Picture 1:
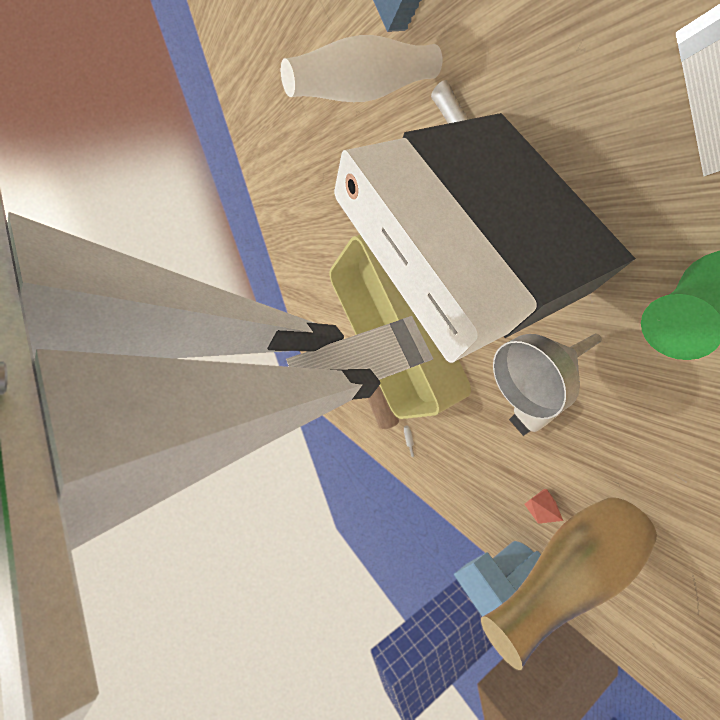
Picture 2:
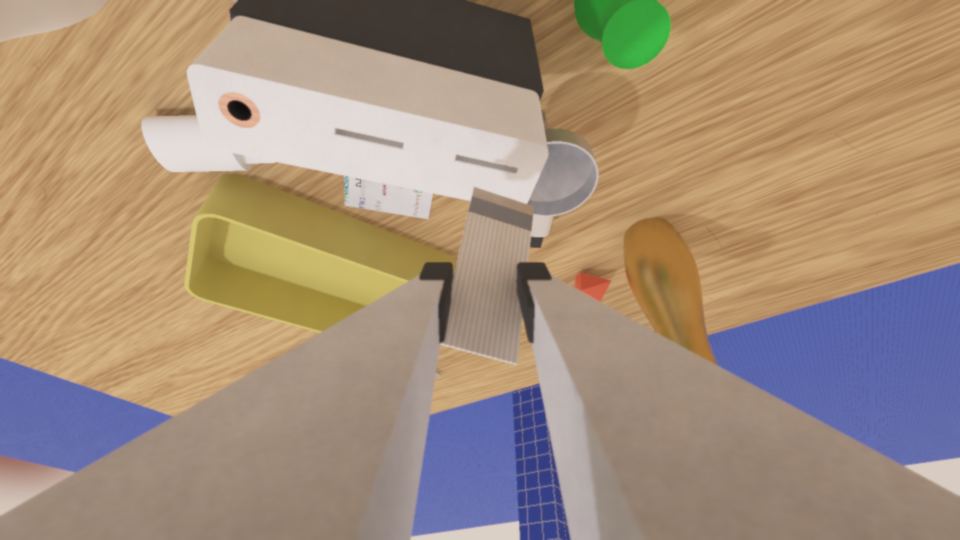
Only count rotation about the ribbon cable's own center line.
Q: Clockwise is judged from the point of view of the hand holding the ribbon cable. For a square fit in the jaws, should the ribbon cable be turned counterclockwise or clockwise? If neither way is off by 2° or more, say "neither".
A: counterclockwise

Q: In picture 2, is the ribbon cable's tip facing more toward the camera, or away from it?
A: away
